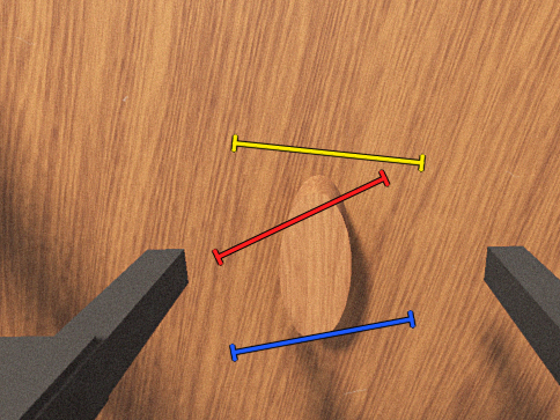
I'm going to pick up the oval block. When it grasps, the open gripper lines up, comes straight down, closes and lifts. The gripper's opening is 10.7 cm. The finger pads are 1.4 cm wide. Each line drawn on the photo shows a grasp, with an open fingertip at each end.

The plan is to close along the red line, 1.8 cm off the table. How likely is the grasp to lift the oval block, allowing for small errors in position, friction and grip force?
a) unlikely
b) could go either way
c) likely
c
